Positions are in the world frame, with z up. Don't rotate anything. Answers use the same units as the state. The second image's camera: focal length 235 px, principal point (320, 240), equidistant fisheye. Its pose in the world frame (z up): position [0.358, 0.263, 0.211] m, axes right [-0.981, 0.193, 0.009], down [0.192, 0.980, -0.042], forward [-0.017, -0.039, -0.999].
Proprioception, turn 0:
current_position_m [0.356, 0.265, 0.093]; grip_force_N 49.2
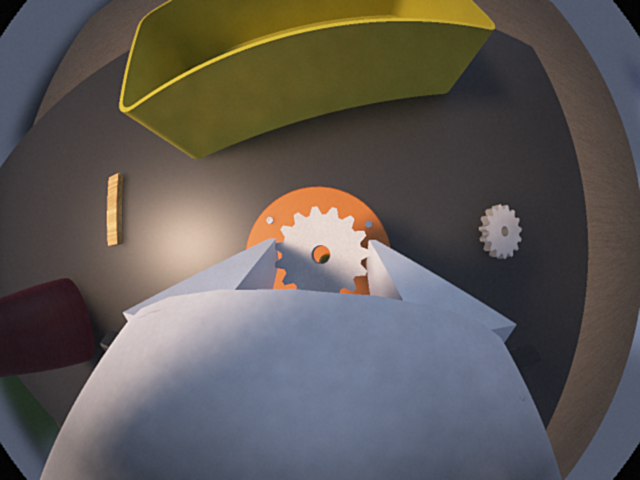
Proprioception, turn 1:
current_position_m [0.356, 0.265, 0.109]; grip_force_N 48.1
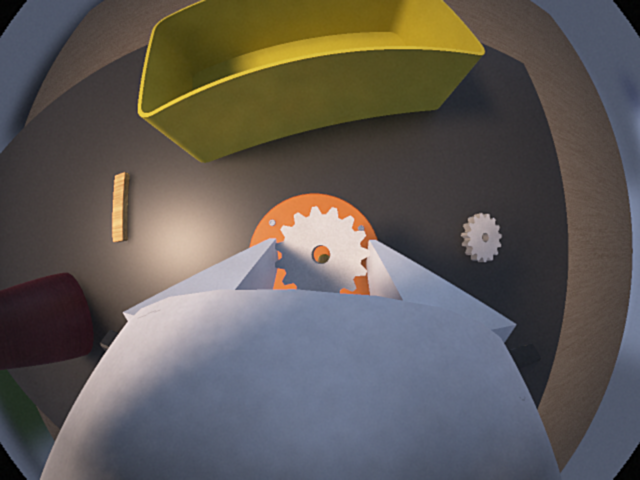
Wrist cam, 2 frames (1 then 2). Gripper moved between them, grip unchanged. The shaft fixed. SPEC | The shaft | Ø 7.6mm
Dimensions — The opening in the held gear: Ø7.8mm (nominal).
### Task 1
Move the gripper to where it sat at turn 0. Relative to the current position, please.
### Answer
[0.000, 0.000, -0.016]
